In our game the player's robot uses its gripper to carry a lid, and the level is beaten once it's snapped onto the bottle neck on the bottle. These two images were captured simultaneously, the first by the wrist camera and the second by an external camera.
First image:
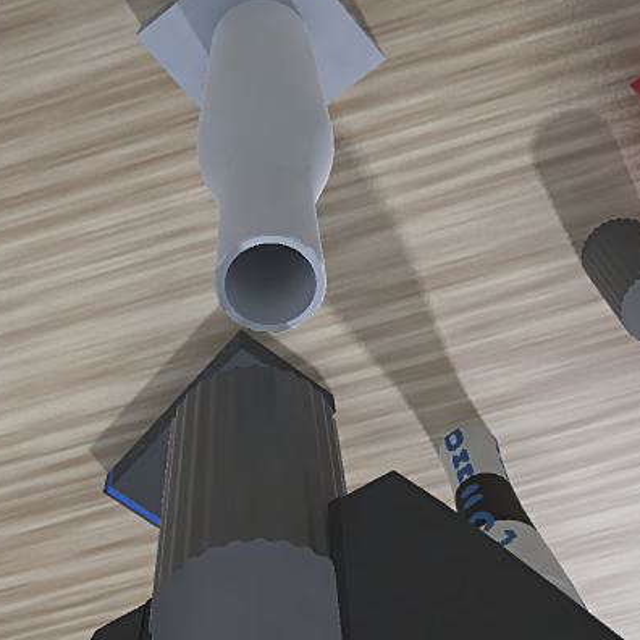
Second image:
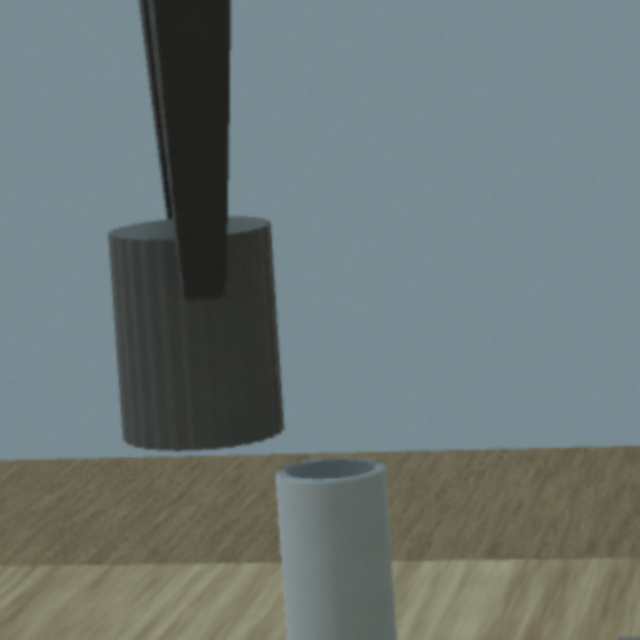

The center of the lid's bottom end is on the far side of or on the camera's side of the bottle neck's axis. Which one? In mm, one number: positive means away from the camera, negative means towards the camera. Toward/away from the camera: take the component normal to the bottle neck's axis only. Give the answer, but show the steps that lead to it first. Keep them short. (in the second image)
The second image: leading end at (203, 433), bottle neck at (330, 469)
The first image: leading end at (253, 437), bottle neck at (270, 284)
Let g be the gap along the axis, d the offset away from the second image's camera, and s the offset to the right in the second image
s ≈ -14.9 mm
In the second image it looks 5.3 mm out along the axis: 0.98 g + 0.2 d + 0.01 s = 5.3
In the first image it looks -2.7 mm across the axis (right is positive): -0.88 d - 0.47 s = -2.7
Solving: g = 3.3 mm, d = 11.0 mm
Final answer: 11.0
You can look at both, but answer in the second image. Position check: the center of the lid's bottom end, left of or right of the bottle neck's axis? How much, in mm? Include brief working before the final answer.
Leading end at (203, 433), bottle neck at (330, 469)
Gap along the axis ≈ 3.2 mm
Pushed straight on, it lands at (205, 459)
Its miss has a component of 124.2 px left
Scale that way ≈ 8.34 px/mm
Offset = 124.2 / 8.34 = 14.9 mm
Final answer: left, 14.9 mm
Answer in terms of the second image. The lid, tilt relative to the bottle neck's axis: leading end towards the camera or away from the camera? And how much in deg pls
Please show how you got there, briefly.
Leading end at (203, 433)
10 mm back along its center line: (198, 352)
If it were straight, that would be at (197, 352)
The difference has a component of 0.2 px towards the camera
At about 1.32 px/mm, that's 0.2 / 1.32 = 0.2 mm
Its rear end leans asin(0.2 / 10) = 1° that way, so its leading end points away from the camera
Final answer: away, 1°
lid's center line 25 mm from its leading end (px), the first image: (258, 625)
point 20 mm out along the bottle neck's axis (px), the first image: (274, 396)
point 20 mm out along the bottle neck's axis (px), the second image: (319, 300)
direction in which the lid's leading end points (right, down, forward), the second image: [0.07, 0.99, 0.11]
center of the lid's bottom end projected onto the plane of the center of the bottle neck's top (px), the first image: (253, 419)
